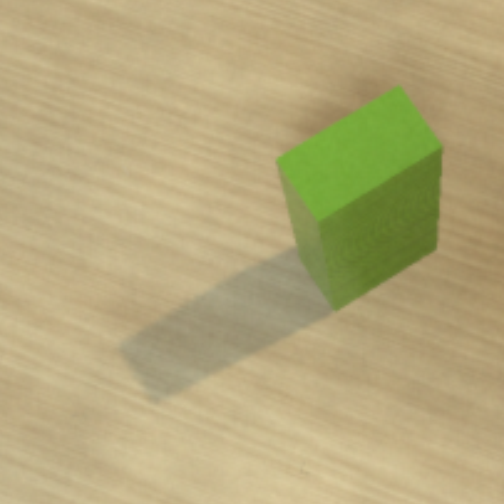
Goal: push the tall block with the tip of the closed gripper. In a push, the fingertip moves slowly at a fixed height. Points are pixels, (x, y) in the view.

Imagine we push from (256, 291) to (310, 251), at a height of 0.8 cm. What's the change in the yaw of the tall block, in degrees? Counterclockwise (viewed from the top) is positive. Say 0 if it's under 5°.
-8
